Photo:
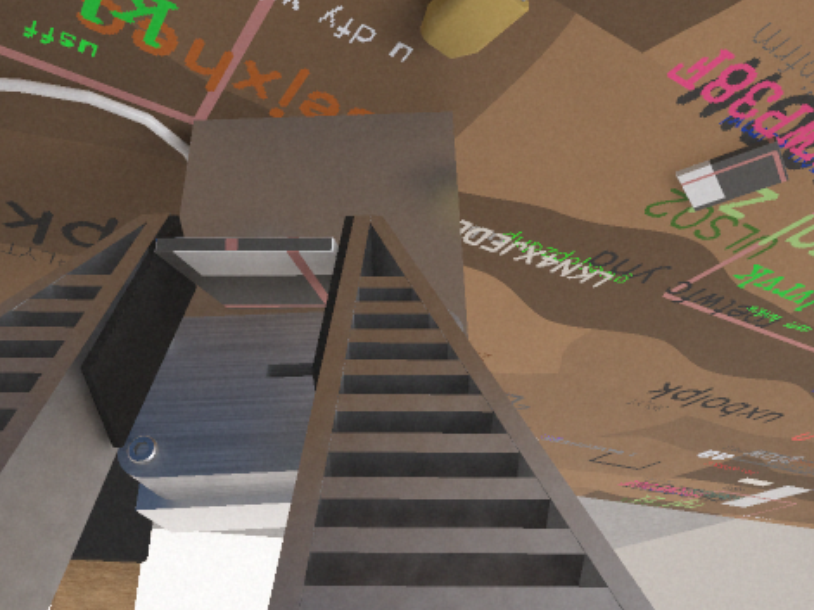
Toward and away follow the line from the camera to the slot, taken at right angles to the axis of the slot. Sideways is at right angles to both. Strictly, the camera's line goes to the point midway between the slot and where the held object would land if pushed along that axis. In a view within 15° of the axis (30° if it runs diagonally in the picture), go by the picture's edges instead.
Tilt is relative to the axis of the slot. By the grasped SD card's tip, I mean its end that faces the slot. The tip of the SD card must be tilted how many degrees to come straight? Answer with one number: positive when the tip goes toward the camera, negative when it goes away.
+13°

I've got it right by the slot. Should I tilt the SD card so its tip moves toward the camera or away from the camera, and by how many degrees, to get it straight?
Tip toward the camera, 13°

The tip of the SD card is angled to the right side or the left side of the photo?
It is angled to the right side.

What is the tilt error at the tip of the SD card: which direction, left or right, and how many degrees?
Right, 7°

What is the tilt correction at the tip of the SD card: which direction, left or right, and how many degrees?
Left, 7°

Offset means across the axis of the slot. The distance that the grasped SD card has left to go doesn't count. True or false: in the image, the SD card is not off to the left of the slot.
False

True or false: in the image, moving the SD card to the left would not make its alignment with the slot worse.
False

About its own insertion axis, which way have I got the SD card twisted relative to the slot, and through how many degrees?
Clockwise, through 3 degrees.

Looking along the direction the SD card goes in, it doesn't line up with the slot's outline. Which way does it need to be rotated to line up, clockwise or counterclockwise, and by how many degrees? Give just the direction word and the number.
counterclockwise 3

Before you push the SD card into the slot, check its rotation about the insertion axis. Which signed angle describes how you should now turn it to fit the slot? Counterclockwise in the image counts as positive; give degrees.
+3°
